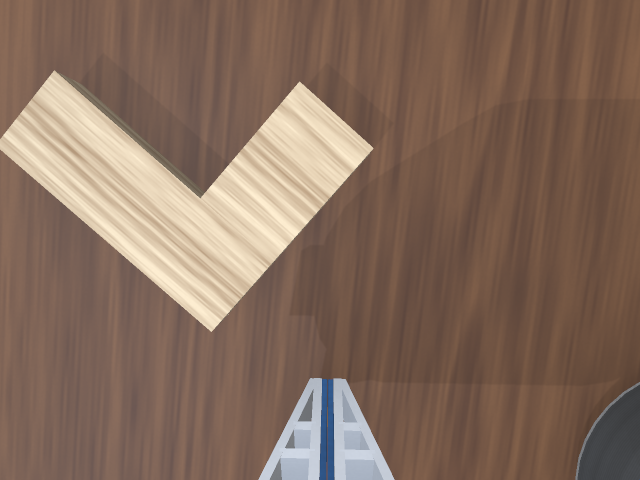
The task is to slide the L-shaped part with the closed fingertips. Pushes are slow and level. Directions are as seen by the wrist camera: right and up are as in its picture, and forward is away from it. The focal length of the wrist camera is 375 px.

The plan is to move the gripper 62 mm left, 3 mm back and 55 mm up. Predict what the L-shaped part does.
It slides, and turns clockwise by about 45° (seen from above).

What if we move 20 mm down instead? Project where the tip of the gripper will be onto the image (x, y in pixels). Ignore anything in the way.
(327, 451)
